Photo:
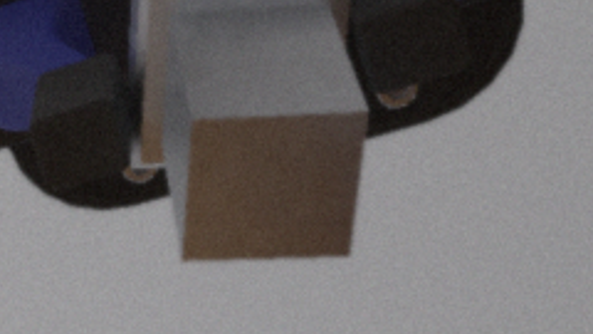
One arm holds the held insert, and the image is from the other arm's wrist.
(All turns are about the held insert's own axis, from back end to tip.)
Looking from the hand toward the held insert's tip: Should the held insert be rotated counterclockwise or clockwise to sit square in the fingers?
Clockwise
